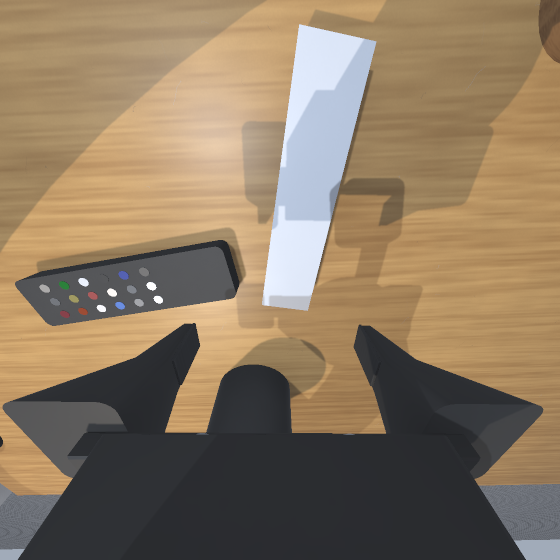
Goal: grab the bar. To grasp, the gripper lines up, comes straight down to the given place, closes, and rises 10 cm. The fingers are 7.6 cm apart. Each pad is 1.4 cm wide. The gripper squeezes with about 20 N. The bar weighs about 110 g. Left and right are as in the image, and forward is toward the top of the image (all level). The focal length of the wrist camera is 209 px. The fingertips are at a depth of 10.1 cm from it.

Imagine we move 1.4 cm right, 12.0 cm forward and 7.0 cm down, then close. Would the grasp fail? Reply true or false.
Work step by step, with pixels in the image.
Open fingertips: (231, 64) and (376, 68)
Their height above the table: 0.8 cm
Way in: clear.
The fingers overlap it by 1.5 cm from their tips.
Width at the pads: 3.6 cm
Once gripped, the pads press on it head-on.
Weight: about 110 g
Center of mass: (302, 204), 6.9 cm horizontally from the middle of where it's gripped
The pads can hold that.
Answer: false
